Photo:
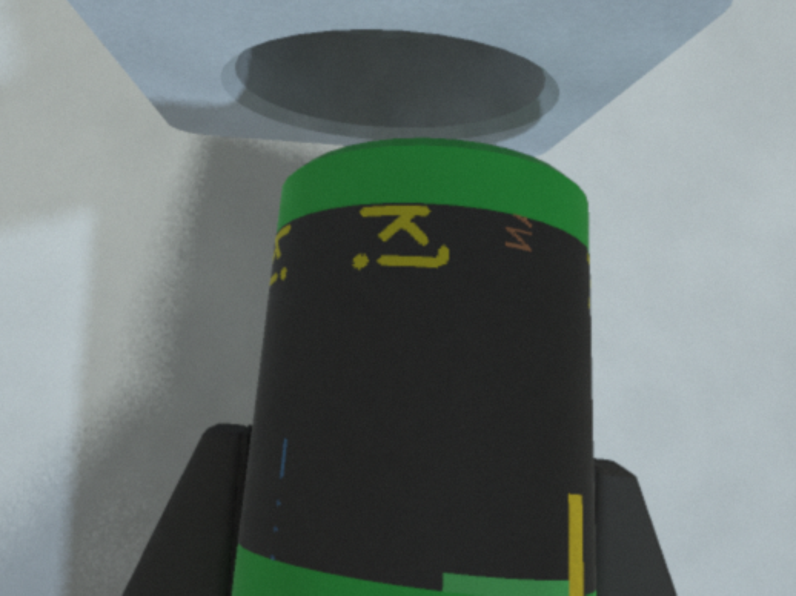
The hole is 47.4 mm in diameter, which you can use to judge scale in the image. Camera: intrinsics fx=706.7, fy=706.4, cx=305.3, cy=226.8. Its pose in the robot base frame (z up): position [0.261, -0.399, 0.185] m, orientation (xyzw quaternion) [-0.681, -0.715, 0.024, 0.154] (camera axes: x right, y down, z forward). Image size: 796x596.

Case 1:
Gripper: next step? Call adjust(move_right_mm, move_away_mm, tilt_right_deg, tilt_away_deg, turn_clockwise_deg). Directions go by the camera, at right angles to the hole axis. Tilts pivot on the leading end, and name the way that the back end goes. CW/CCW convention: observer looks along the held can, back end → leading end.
adjust(-7.8, 0.2, 0, 10, 0)

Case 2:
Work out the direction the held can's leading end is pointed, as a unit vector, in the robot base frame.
[-1.00, 0.09, -0.04]

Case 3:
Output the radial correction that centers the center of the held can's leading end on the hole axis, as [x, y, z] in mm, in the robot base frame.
[-0.6, -7.4, -2.5]

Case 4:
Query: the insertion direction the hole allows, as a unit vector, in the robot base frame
[-0.99, 0.04, 0.13]

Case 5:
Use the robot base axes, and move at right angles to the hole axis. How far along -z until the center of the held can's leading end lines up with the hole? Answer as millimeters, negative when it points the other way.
2.5

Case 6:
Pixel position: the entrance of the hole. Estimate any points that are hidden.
[385, 97]

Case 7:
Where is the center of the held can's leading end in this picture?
[429, 196]

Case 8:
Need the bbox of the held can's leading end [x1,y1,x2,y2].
[296, 137, 572, 237]

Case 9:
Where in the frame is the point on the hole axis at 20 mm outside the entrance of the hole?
[375, 223]

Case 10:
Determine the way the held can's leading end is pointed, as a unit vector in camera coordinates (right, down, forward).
[0.10, -0.95, 0.30]

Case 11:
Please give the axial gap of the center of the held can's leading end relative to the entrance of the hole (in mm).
15.2

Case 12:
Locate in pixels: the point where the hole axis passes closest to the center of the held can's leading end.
[378, 193]

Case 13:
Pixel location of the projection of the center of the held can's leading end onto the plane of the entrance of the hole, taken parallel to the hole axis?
[435, 99]
